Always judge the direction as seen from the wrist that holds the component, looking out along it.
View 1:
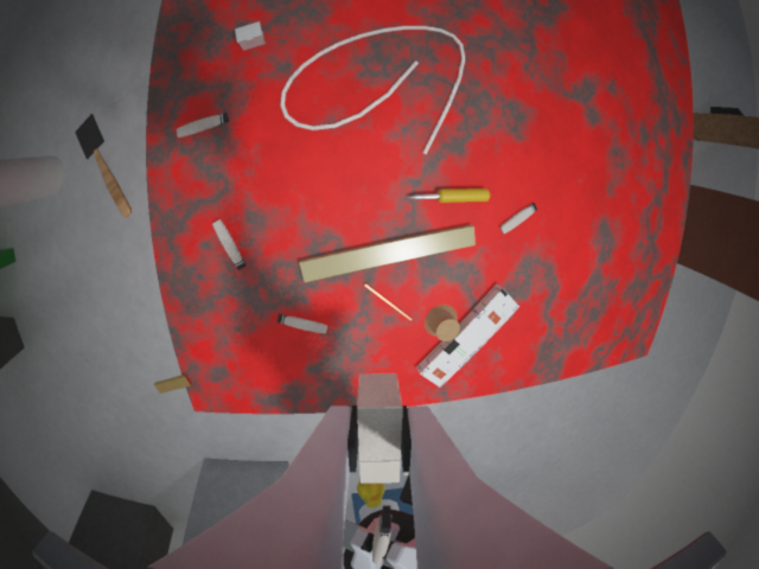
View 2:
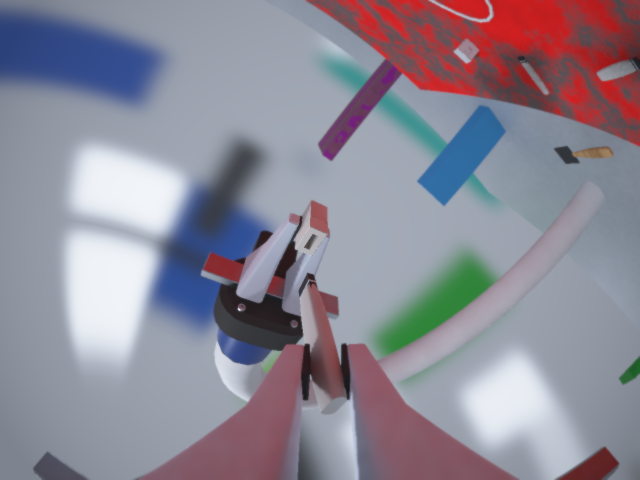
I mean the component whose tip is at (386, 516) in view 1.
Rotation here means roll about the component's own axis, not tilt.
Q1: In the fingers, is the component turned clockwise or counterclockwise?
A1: clockwise
